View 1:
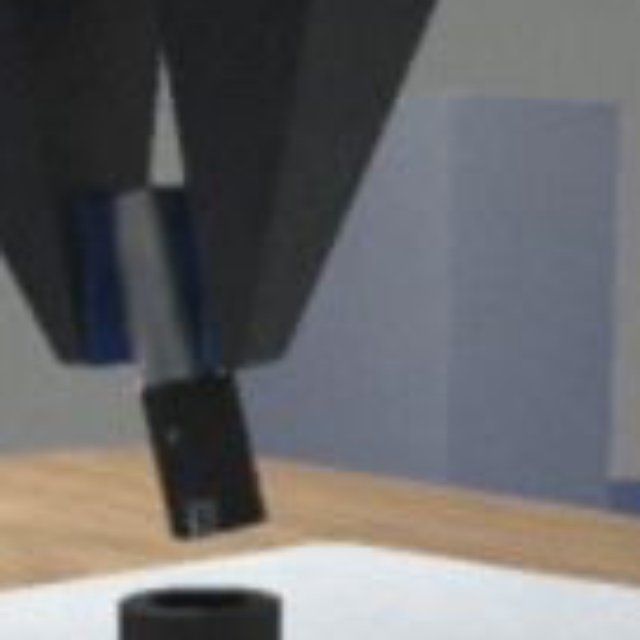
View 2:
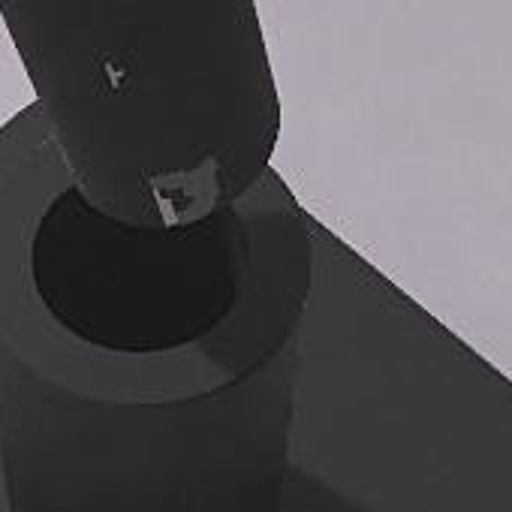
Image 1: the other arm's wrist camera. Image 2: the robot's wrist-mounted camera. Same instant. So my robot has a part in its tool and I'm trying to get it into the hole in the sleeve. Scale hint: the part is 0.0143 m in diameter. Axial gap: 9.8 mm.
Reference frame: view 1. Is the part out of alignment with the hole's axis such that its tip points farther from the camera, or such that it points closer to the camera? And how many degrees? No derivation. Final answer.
Closer, 6 deg
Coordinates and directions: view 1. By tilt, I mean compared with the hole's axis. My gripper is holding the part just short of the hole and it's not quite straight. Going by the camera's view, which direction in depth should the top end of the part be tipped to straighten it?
Toward the camera
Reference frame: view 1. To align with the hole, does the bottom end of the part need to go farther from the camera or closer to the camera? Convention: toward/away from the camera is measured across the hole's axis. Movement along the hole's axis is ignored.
Closer
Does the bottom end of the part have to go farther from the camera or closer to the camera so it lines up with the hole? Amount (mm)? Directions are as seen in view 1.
Closer, 1 mm
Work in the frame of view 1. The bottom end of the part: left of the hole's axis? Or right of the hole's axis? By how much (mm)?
Right, 3 mm
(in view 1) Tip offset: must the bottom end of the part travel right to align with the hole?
No
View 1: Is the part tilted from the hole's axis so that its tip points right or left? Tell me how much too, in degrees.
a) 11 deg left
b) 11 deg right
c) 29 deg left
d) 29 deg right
b
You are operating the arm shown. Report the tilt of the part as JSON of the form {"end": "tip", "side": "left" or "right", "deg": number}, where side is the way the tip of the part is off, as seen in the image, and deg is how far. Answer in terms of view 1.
{"end": "tip", "side": "right", "deg": 11}
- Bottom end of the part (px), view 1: [220, 532]
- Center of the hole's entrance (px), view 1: [199, 599]
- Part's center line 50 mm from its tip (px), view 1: [146, 195]
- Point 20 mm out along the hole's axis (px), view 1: [197, 464]
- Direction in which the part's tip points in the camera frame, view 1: [0.21, 0.98, 0.05]
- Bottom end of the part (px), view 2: [173, 135]
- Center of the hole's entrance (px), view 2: [140, 256]
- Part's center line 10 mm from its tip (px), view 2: [138, 32]
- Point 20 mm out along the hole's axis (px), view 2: [137, 62]
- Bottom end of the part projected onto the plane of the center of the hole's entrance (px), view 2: [172, 225]
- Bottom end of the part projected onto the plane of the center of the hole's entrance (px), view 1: [221, 598]
